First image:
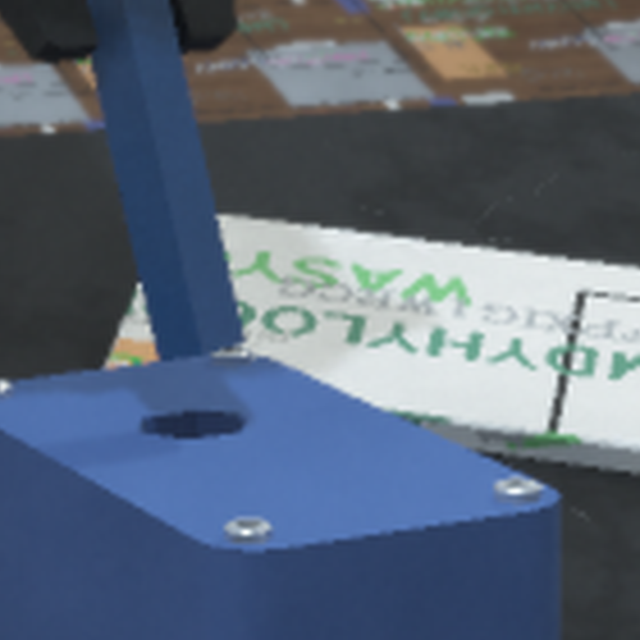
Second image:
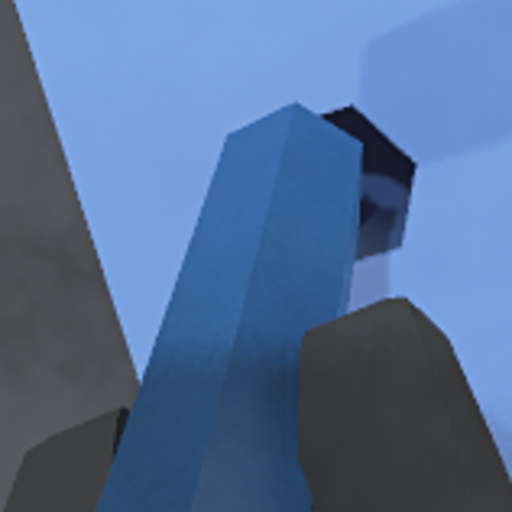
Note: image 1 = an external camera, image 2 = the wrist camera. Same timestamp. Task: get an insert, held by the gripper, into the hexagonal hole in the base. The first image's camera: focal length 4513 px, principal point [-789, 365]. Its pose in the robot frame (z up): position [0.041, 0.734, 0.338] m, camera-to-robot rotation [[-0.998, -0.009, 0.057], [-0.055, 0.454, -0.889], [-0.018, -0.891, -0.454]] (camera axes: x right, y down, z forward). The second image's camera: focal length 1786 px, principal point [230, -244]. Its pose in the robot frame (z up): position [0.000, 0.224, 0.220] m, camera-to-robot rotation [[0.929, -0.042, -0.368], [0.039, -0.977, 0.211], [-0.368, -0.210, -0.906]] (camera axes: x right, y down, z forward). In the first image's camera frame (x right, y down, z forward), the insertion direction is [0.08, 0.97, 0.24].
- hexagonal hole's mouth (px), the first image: [192, 423]
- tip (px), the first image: [201, 349]
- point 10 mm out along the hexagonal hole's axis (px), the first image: [190, 347]
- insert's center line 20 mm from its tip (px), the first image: [166, 194]
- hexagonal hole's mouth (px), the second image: [337, 188]
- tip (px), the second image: [293, 176]
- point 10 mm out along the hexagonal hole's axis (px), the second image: [307, 217]
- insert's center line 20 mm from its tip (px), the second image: [268, 283]
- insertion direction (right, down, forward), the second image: [0.30, -0.01, 0.95]
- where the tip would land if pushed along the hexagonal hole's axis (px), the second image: [326, 147]
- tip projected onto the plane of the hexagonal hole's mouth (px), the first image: [203, 430]
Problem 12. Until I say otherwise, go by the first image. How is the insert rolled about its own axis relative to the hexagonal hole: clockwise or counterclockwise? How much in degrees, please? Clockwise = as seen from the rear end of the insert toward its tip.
7 degrees counterclockwise
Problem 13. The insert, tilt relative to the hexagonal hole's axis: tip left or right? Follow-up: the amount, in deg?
11 degrees right
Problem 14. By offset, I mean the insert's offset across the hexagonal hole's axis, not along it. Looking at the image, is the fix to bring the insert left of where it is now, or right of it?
The fix is to bring it left.
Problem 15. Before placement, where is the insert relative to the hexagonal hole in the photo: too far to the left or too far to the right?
It's too far to the right.
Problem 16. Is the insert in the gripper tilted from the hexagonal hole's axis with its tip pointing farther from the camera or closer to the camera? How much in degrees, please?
7 degrees closer
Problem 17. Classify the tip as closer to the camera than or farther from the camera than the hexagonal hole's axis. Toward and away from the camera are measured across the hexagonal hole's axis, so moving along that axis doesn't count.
closer
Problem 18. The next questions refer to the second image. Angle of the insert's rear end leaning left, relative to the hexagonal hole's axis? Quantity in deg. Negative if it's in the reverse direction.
-10
